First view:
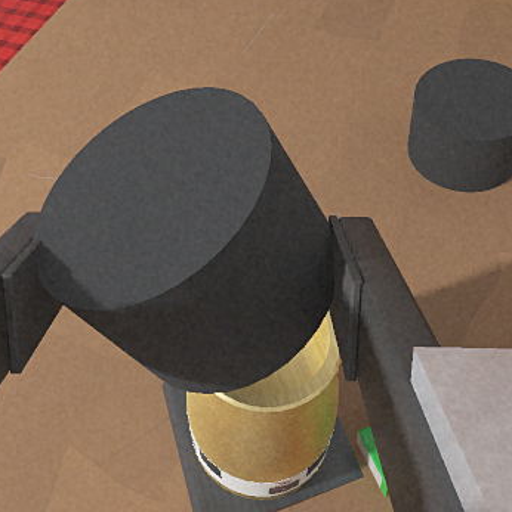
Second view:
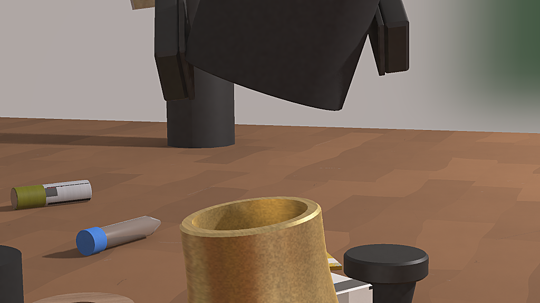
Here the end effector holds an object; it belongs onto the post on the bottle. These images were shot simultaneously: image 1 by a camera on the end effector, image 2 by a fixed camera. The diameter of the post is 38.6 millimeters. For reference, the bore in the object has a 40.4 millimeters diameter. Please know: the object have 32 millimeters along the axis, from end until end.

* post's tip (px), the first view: (265, 332)
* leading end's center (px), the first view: (230, 281)
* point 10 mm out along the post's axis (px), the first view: (266, 312)
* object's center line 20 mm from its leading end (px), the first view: (181, 225)
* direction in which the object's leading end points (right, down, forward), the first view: [0.43, 0.63, 0.65]
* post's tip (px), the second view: (249, 213)
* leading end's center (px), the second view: (262, 82)
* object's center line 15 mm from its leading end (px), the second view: (279, 30)
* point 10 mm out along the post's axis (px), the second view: (245, 178)
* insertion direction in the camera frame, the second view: [0.13, 0.98, 0.17]
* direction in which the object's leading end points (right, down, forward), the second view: [-0.31, 0.93, 0.17]
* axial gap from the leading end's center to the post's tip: 34 mm
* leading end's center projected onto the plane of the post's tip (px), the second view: (277, 204)
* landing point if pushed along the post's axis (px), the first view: (232, 356)
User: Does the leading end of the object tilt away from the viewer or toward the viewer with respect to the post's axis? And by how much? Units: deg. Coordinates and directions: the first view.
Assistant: toward, 1°
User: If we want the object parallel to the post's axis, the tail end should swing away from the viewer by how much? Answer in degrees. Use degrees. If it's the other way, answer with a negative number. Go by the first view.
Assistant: -1
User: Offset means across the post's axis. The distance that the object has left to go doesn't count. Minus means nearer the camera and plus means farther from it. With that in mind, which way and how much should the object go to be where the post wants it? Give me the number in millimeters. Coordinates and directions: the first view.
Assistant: +7 mm
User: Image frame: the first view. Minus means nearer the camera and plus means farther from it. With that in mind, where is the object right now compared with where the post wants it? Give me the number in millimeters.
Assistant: -7 mm
